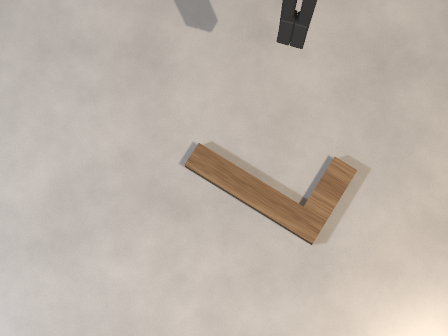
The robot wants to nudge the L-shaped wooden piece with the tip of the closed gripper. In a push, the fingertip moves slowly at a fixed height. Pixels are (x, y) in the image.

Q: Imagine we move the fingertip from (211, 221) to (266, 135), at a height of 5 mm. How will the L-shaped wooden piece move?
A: It slides, and turns clockwise by about 50° (seen from above).
